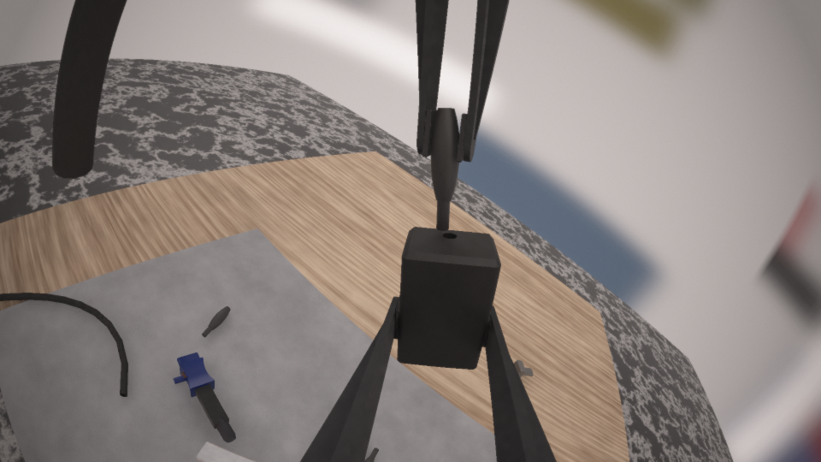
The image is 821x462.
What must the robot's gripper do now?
Tilt the gripped object's tail end 3.1° to the right, pivoting on its tip. Move the gripped object 3.0 mm to the right and 1.2 mm toward the viewer. Then slide it straight in.
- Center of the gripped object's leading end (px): (442, 228)
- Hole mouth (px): (449, 235)
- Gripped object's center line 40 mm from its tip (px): (446, 121)
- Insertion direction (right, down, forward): [-0.06, 0.92, 0.40]
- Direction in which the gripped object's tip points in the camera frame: [0.00, 0.93, 0.38]
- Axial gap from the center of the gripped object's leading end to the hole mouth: 2.0 mm
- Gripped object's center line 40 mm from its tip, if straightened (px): (452, 122)
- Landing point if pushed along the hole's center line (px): (442, 233)
